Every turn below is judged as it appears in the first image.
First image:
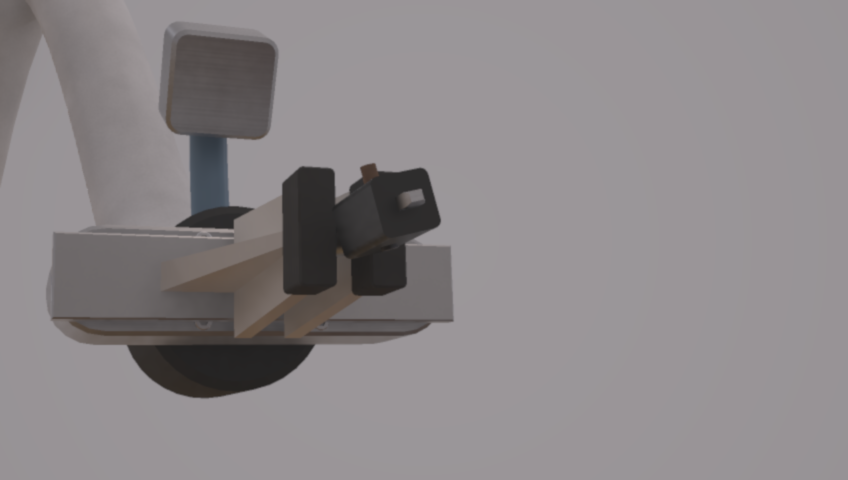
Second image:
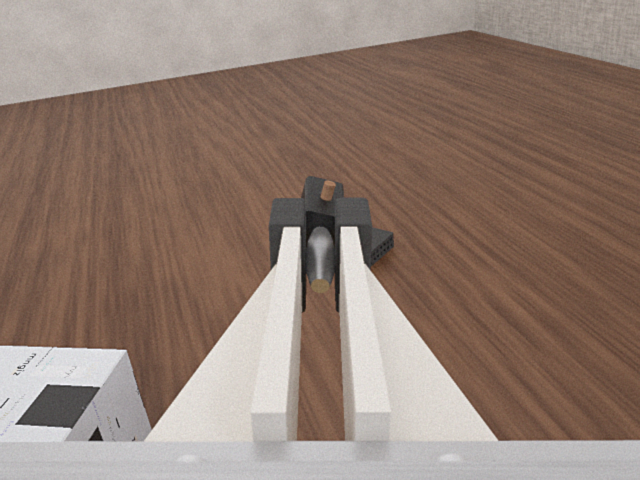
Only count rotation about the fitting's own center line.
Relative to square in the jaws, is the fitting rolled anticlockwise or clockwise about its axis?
anticlockwise

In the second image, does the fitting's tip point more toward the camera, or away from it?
away
